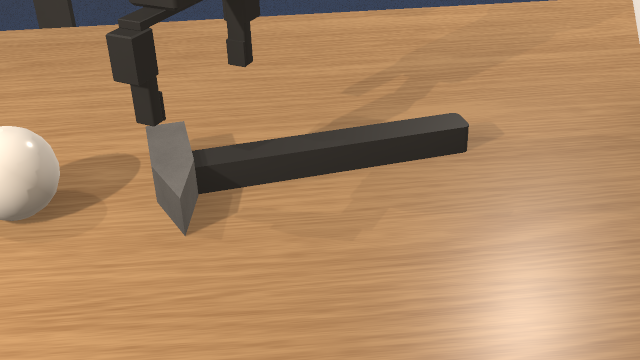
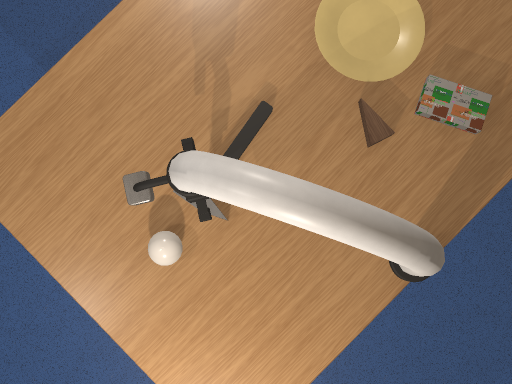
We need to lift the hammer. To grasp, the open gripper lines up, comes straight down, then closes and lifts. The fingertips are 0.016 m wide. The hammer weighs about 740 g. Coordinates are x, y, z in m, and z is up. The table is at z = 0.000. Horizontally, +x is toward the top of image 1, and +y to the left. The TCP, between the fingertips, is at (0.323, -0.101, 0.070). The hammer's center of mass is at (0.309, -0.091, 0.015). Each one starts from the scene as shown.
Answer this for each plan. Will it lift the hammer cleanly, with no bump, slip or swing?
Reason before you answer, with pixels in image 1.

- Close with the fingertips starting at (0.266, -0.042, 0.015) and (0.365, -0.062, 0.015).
Open fingertips: (111, 198) and (165, 133)
Their height above the table: 0.015 m
Way in: clear.
The fingers overlap it by 0.015 m from their tips.
They meet a corner or a slope.
That's too steep for friction to hold.
Answer: No

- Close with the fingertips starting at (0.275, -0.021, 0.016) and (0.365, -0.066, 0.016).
Open fingertips: (85, 190) and (170, 132)
Their height above the table: 0.016 m
Way in: clear.
The fingers overlap it by 0.014 m from their tips.
They meet a corner or a slope.
That's too steep for friction to hold.
Answer: No
